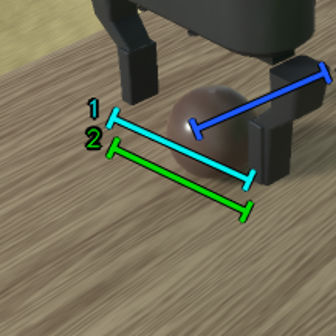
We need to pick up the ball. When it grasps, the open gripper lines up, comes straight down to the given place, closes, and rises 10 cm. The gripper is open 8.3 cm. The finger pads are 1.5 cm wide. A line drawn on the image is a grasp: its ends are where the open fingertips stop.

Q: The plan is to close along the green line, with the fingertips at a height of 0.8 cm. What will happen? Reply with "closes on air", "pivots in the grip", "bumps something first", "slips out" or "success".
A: slips out
